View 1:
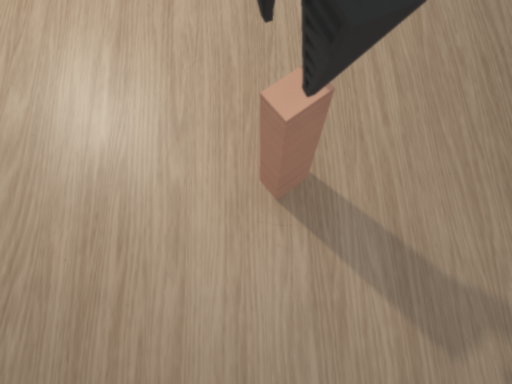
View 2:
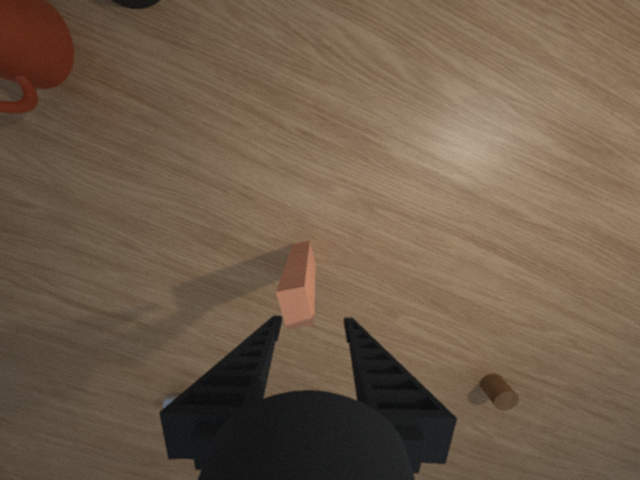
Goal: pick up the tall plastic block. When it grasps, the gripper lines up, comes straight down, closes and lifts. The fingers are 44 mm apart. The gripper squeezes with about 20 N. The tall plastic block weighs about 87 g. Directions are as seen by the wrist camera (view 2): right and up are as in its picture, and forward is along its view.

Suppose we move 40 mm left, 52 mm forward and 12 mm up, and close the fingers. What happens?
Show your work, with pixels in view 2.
Open fingertips: (248, 287) and (295, 288)
Their height above the table: 89 mm
Way in: a finger hits the tall plastic block at (292, 309).
Answer: A finger hits the tall plastic block on the way in.
